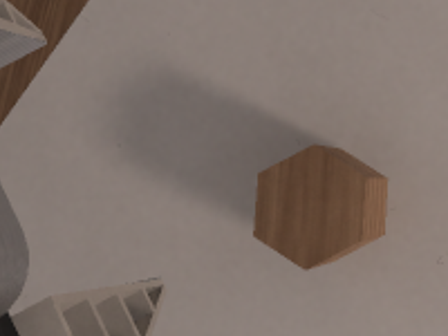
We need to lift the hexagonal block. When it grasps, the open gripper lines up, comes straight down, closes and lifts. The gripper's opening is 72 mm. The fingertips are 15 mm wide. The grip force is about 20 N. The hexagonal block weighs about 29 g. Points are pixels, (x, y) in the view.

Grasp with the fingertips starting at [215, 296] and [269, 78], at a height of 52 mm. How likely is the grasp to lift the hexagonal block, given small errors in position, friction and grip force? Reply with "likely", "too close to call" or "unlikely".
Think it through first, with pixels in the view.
Way in: clear.
Between the pads: nothing. They close 9 mm short of it.
Answer: unlikely
